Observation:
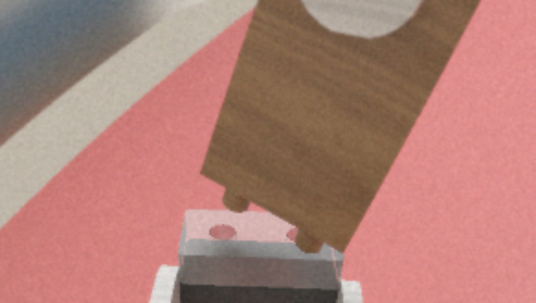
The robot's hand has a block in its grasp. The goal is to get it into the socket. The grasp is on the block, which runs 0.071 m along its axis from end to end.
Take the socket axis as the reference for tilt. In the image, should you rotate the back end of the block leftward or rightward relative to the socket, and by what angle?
Leftward, 15°
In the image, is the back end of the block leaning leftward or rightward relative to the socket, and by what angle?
Rightward, 15°
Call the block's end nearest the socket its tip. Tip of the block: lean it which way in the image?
Right
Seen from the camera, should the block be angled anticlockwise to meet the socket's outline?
Yes
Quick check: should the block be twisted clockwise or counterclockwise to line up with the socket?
counterclockwise
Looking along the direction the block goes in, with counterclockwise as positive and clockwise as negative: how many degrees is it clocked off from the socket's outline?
-24°
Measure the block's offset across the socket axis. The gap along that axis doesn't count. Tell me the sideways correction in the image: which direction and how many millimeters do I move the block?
Left, 1.7 mm
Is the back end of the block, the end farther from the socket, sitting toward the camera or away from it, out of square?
Toward the camera
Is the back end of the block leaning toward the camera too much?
Yes
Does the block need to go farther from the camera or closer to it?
Farther from the camera, by 6.1 mm.
